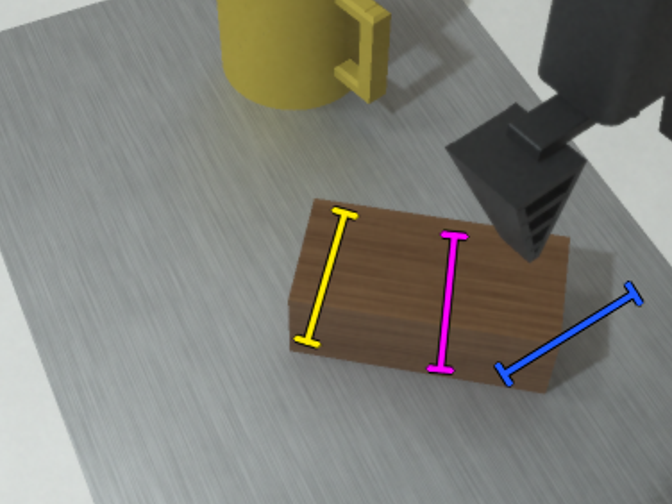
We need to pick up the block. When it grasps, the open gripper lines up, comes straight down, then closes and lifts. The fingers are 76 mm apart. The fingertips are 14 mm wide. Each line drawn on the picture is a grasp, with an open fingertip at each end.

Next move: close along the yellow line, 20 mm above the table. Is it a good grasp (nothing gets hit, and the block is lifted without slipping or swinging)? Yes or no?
Yes
